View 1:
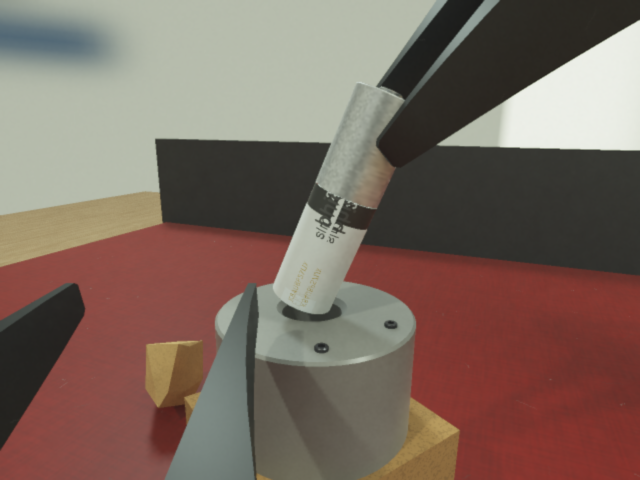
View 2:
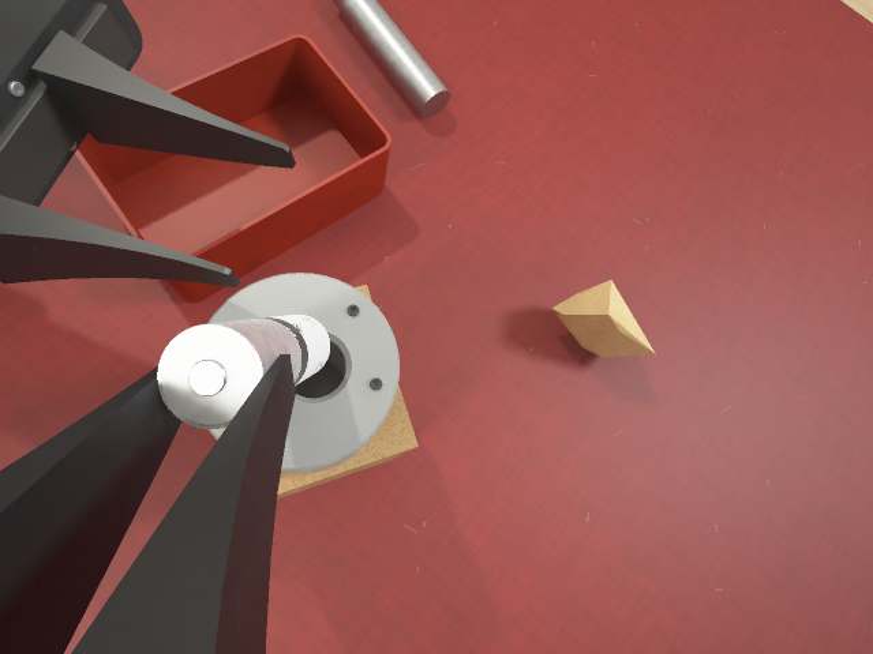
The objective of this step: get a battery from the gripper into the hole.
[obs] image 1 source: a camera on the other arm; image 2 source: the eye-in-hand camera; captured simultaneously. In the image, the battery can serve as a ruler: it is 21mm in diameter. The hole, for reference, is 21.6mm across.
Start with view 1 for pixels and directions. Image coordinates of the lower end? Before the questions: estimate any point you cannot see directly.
[301, 297]
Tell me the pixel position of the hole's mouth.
[312, 306]
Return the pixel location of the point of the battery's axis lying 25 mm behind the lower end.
[330, 232]
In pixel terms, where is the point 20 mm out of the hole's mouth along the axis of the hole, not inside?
[312, 252]
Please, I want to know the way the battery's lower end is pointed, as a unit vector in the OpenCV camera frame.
[-0.38, 0.87, 0.30]
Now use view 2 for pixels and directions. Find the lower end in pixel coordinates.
[298, 346]
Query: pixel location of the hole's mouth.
[314, 365]
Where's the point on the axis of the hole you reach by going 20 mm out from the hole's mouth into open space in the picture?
[311, 351]
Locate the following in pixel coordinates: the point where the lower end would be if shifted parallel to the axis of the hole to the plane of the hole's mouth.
[299, 350]
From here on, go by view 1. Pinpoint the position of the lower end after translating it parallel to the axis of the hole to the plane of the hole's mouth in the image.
[301, 313]
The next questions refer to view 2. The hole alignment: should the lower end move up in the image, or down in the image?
down
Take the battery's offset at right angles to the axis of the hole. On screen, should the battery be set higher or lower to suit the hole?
lower
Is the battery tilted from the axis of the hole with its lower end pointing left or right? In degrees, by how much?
9.0 deg right
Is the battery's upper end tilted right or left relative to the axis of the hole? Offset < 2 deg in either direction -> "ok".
left
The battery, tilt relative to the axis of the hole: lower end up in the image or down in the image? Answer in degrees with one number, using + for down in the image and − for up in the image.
-19.9
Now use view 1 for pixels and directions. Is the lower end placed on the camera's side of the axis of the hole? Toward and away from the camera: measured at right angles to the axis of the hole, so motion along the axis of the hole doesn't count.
yes
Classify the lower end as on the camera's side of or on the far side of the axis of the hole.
camera's side
